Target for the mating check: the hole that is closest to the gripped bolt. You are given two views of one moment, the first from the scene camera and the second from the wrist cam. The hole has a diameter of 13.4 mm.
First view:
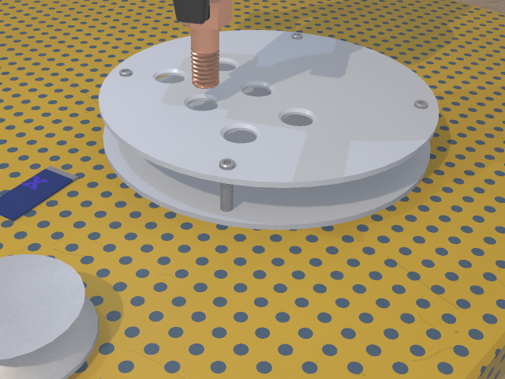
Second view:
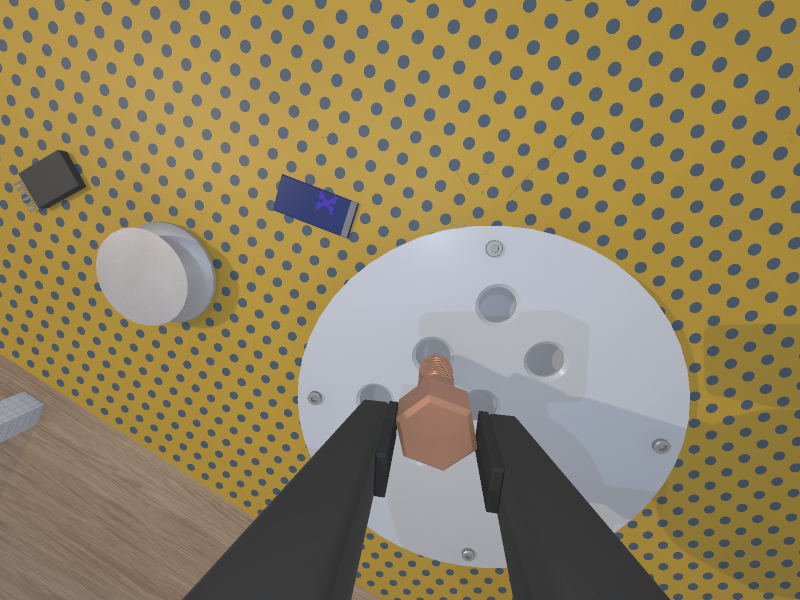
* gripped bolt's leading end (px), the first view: [205, 83]
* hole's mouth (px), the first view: [202, 102]
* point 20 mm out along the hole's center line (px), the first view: [202, 58]
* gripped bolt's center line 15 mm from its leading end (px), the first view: [205, 49]
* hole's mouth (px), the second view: [432, 356]
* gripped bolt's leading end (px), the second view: [435, 369]
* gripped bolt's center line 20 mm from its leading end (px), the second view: [436, 399]
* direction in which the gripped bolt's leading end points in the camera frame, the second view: [0.11, -0.23, 0.97]
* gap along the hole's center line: 8.5 mm
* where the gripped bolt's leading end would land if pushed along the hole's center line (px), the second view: [435, 359]
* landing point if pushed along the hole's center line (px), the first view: [205, 101]
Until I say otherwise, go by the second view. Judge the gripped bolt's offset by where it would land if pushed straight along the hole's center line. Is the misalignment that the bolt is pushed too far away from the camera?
Yes
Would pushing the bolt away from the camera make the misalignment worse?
Yes
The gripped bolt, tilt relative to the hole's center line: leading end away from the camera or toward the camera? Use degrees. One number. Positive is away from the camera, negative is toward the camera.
0
